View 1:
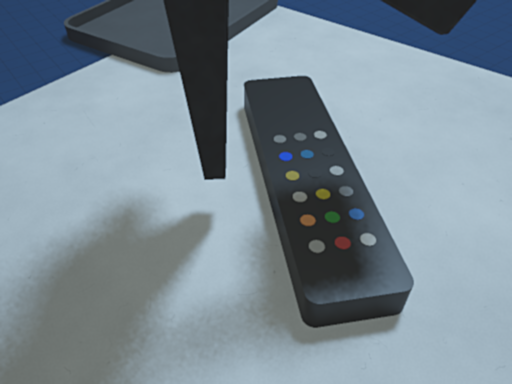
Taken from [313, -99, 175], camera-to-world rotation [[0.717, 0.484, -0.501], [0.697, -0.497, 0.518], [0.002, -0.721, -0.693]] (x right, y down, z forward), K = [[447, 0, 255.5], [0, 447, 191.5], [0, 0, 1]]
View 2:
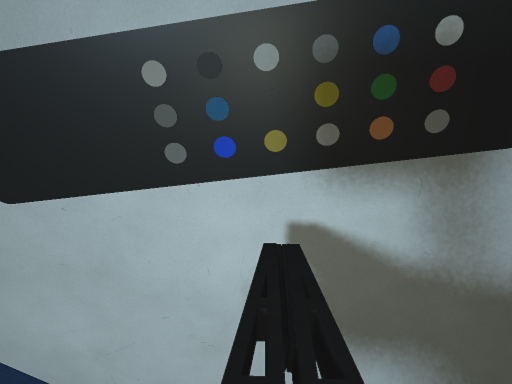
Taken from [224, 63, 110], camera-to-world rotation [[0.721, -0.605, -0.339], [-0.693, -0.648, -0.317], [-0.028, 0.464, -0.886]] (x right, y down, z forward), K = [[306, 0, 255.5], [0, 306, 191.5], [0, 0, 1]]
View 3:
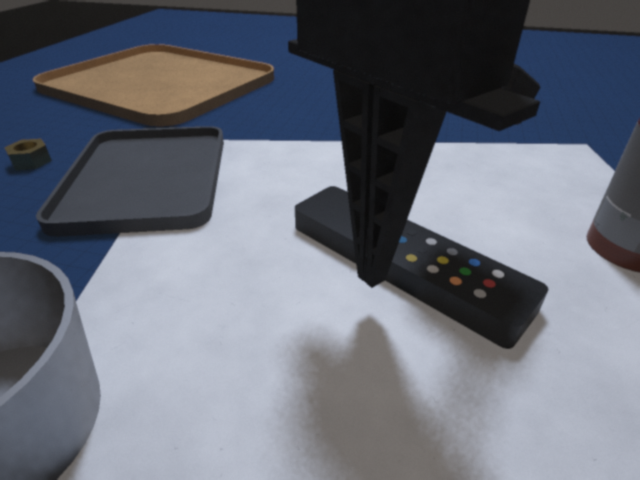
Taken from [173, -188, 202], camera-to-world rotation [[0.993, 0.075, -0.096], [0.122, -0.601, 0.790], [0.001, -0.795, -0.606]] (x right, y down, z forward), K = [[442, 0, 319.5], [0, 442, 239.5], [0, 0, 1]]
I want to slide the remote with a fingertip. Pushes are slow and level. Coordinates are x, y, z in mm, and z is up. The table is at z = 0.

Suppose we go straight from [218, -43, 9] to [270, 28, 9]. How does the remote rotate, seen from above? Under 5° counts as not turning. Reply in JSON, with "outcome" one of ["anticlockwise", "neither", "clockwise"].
{"outcome": "anticlockwise"}
